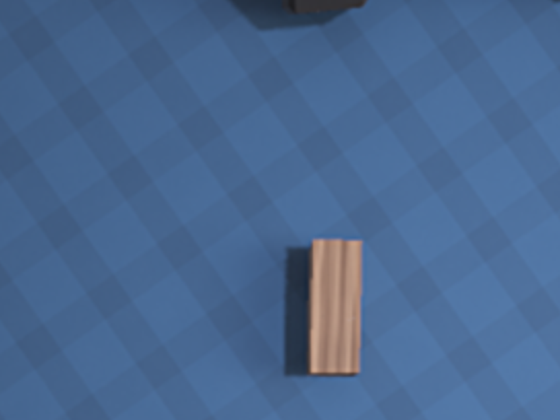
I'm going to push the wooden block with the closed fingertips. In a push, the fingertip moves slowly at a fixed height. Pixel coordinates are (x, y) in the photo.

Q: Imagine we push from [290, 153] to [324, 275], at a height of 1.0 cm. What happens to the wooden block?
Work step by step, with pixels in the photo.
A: In the photo, it goes mostly down.
The center of mass is at [333, 309].
The push's line passes through the center of mass.
Pushing down, through the center of mass, slides it with almost no turn.
Answer: It slides along with almost no turn.
